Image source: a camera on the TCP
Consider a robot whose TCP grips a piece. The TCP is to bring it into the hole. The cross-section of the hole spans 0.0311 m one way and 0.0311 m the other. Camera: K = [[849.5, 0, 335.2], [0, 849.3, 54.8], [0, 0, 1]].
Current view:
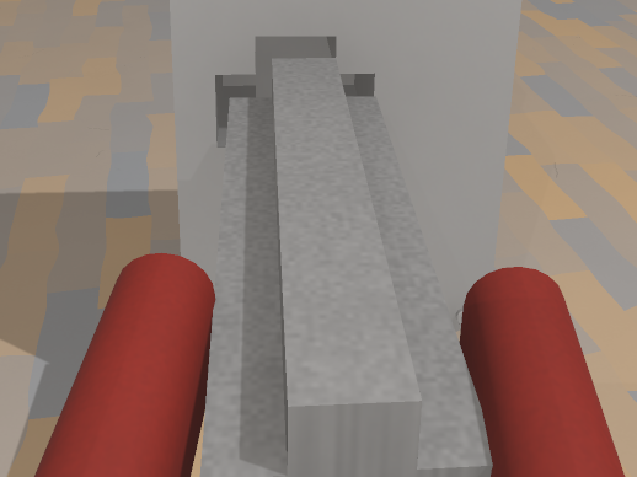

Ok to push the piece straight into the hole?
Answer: Yes. It's lined up and straight, so push it straight in.
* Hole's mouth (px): (295, 110)
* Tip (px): (303, 125)
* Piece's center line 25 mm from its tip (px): (310, 191)
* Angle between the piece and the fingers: 7 deg
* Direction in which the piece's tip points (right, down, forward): [-0.09, -0.34, 0.94]
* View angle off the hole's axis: 24 deg
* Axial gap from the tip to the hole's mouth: 8.2 mm
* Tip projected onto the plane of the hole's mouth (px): (300, 108)
